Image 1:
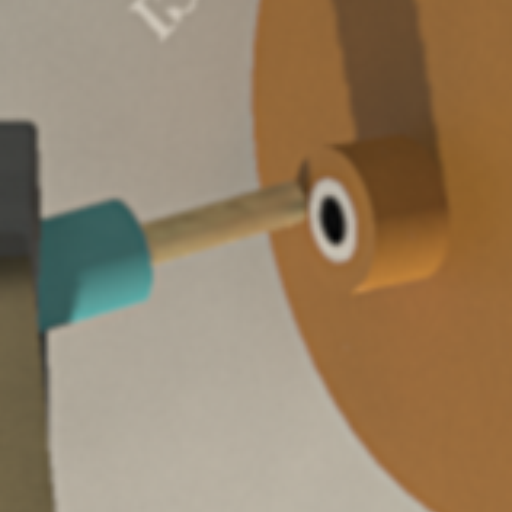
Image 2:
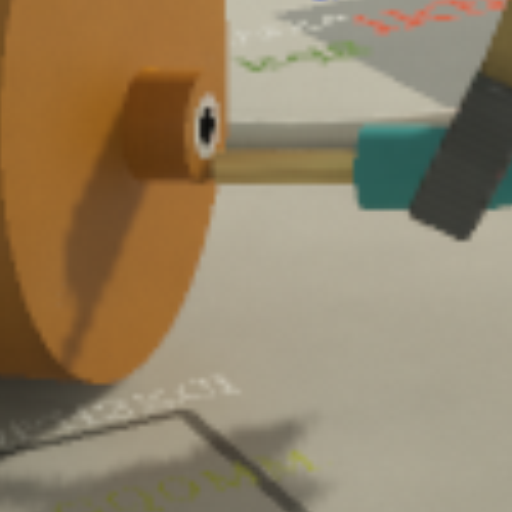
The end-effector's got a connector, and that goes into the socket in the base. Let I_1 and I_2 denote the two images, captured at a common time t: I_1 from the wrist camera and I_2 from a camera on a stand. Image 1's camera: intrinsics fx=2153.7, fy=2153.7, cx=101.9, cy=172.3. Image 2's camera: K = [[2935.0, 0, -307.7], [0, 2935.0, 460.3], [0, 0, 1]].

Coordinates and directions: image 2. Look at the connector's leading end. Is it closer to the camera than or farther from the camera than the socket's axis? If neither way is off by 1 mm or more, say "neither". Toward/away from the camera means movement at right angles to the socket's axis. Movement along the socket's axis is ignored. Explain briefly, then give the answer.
Image 2: tip at (212, 167), socket at (206, 126)
Image 1: tip at (300, 199), socket at (333, 220)
Let g be the gap along the axis, d the offset away from image 2's camera, and s the offset downward in image 2
s ≈ 4.8 mm
In image 2 it looks 1.0 mm out along the axis: 0.93 g + 0.37 d = 1.0
In image 1 it looks -2.5 mm across the axis (down is positive): 0.64 d - 0.77 s = -2.5
Solving: g = 0.3 mm, d = 1.9 mm
Answer: farther
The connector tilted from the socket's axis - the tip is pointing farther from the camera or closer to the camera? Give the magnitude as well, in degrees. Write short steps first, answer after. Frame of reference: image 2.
Tip at (212, 167)
30 mm back along its center line: (468, 168)
If it were straight, that would be at (461, 178)
The difference has a component of 7.7 px farther from the camera
At about 2.59 px/mm, that's 7.7 / 2.59 = 3.0 mm
Its back end leans asin(3.0 / 30) = 6° that way, so its tip points closer to the camera
Answer: closer, 6 degrees
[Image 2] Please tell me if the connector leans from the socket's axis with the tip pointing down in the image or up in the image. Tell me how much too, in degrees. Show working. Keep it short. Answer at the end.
Tip at (212, 167)
30 mm back along its center line: (468, 168)
If it were straight, that would be at (461, 178)
The difference has a component of 10.4 px up in the image
At about 8.79 px/mm, that's 10.4 / 8.79 = 1.2 mm
Its back end leans asin(1.2 / 30) = 2° that way, so its tip points down in the image
Answer: down, 2 degrees
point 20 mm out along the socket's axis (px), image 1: (137, 257)
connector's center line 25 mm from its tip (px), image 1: (57, 270)
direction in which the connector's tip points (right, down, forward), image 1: [0.89, -0.25, 0.38]
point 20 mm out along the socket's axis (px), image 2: (370, 132)
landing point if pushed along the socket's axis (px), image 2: (210, 167)
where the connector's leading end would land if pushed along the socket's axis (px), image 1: (302, 198)
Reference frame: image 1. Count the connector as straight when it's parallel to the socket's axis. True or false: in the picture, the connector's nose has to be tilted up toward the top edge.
False
